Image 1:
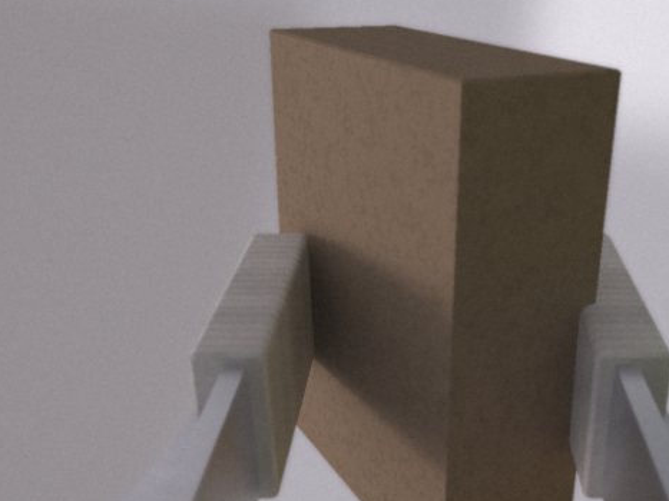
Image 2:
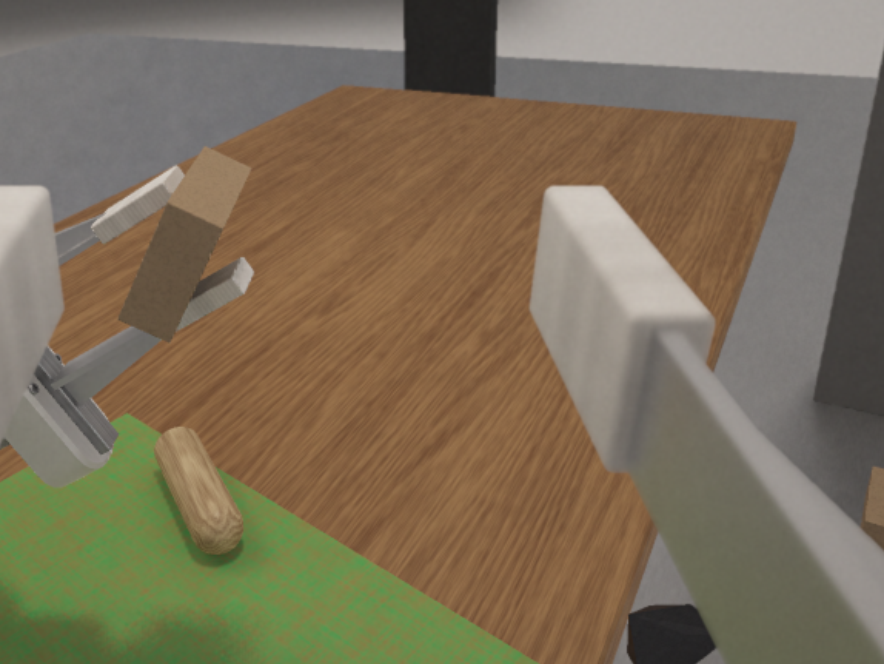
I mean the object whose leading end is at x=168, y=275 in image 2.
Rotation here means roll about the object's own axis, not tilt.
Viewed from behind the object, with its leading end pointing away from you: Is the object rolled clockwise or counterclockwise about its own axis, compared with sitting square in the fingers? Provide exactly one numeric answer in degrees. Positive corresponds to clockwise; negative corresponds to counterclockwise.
+31.2
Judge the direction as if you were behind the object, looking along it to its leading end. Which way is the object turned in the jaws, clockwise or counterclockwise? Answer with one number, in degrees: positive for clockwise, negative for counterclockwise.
+31.2
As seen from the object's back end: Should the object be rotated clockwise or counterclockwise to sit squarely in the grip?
Counterclockwise
